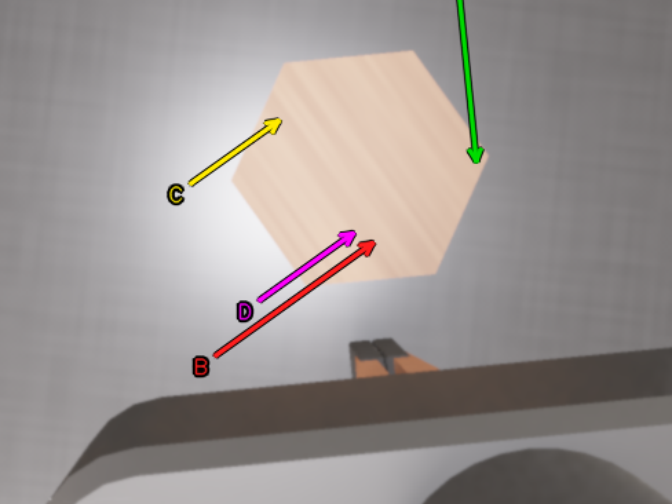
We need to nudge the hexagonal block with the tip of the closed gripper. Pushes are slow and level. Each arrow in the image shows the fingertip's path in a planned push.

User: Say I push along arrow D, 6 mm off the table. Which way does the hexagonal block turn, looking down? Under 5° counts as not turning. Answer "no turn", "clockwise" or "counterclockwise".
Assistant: counterclockwise
